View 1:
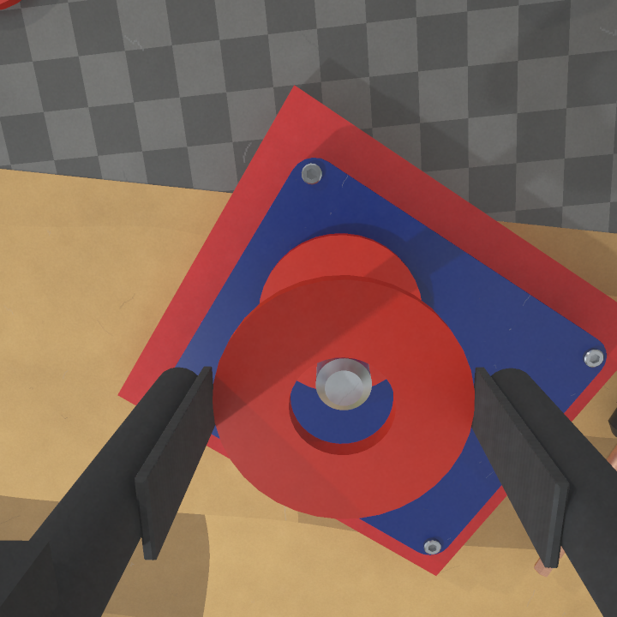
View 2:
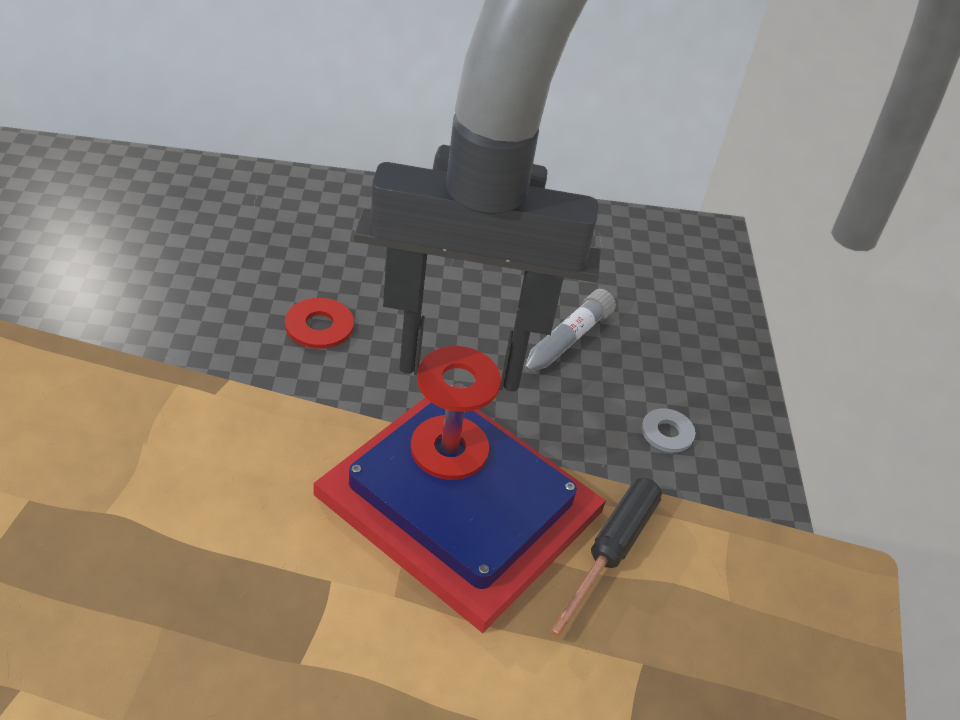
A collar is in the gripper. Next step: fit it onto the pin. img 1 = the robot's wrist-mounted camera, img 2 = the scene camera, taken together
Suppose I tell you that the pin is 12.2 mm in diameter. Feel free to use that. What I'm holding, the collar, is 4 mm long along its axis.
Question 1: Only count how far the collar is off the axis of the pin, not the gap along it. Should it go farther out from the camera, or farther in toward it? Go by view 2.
Farther in toward the camera, 0.6 mm.

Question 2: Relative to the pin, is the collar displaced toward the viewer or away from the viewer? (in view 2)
Away from the viewer

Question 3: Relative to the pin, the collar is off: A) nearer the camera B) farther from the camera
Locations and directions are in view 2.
B
